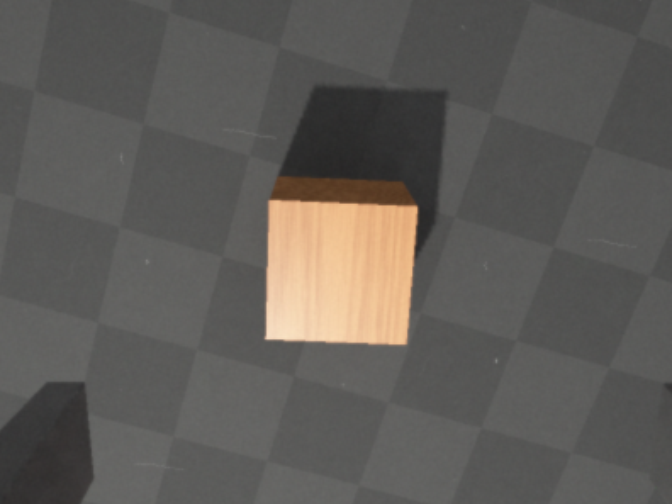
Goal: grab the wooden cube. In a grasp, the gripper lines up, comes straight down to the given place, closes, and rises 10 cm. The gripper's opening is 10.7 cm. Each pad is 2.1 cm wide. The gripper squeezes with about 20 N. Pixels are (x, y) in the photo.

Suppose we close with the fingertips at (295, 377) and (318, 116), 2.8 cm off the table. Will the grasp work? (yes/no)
yes
